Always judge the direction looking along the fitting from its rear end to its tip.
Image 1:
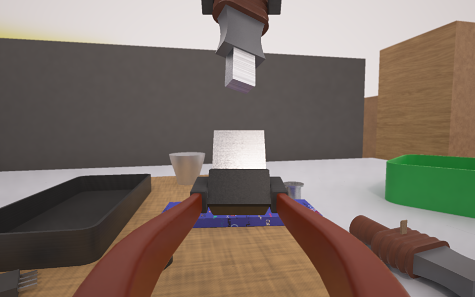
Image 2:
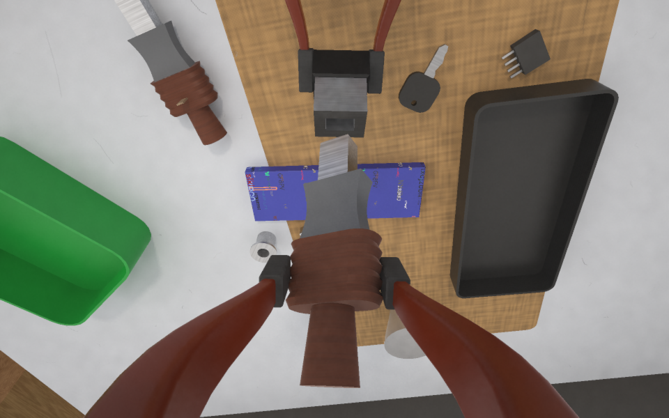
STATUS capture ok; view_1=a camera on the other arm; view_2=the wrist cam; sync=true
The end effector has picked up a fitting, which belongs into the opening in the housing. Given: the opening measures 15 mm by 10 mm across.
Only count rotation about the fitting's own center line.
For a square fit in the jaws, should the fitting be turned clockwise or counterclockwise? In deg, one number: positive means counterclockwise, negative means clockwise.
-29

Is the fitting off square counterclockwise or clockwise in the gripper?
Counterclockwise
